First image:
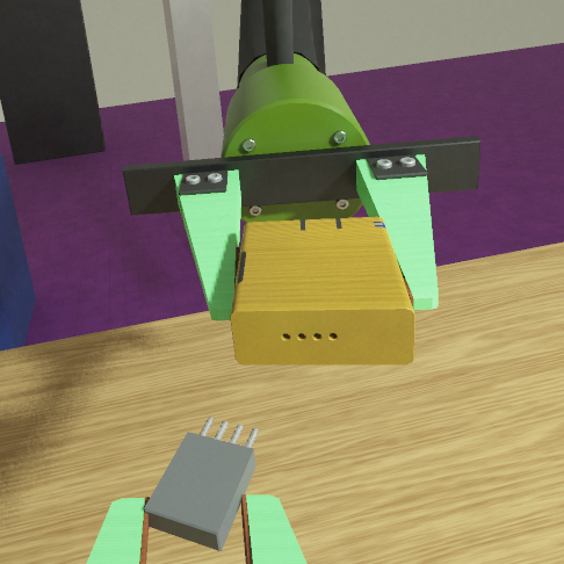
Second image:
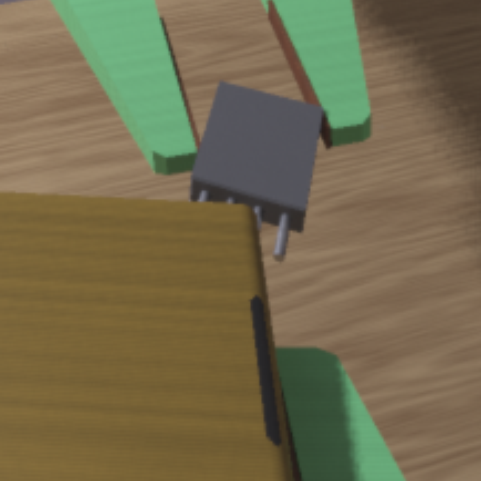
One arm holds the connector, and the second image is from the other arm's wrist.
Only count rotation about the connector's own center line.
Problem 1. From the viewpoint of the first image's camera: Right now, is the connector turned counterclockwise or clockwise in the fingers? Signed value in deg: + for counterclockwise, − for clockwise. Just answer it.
8
